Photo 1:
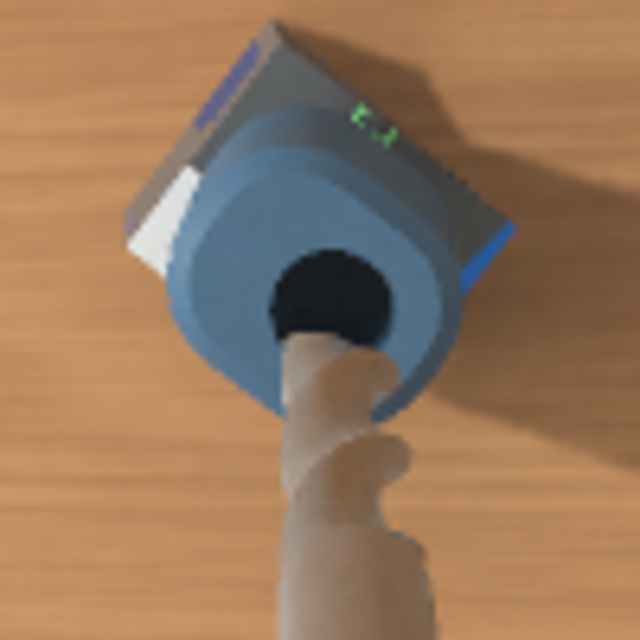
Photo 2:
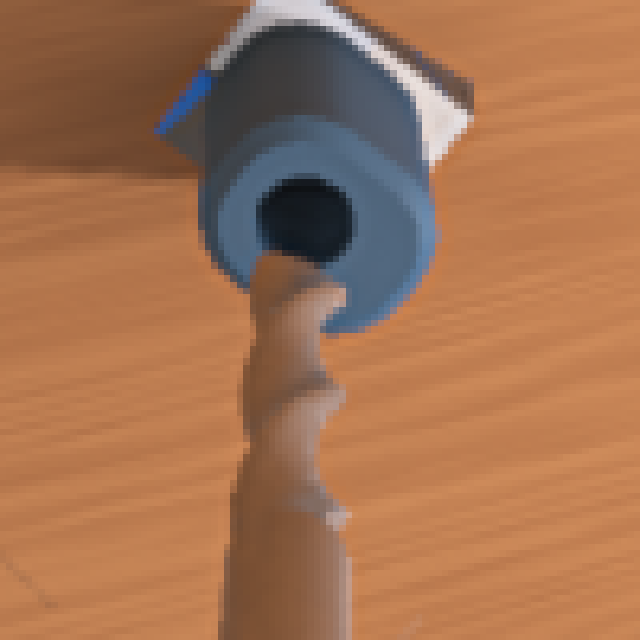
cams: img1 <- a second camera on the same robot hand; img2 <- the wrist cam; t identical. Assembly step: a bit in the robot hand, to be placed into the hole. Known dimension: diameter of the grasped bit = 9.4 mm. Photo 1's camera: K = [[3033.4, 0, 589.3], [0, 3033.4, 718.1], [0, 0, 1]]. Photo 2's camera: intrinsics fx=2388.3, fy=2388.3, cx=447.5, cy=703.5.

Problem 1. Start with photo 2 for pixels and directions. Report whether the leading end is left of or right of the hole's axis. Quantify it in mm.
left, 0.8 mm
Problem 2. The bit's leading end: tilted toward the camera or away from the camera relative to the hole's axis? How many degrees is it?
away, 3°
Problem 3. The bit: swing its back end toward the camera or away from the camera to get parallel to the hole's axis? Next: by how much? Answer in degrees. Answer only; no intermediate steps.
away, 3°
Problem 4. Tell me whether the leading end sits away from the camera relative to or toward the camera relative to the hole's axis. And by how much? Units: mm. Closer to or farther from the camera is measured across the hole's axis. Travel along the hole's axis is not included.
toward, 1.3 mm
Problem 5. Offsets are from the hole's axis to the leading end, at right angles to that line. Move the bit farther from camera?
Yes
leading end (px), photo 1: [340, 366]
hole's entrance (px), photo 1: [332, 311]
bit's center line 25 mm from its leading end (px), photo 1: [345, 451]
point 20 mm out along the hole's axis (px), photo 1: [328, 357]
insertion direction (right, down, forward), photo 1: [-0.06, -0.30, 0.95]
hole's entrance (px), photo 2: [304, 223]
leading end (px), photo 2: [298, 281]
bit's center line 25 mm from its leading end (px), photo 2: [294, 385]
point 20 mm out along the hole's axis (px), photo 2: [307, 304]
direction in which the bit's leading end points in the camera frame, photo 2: [-0.04, -0.52, 0.85]
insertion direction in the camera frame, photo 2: [-0.06, -0.56, 0.83]
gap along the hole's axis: 17.4 mm
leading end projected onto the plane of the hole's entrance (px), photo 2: [296, 212]
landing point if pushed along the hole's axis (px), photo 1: [342, 326]
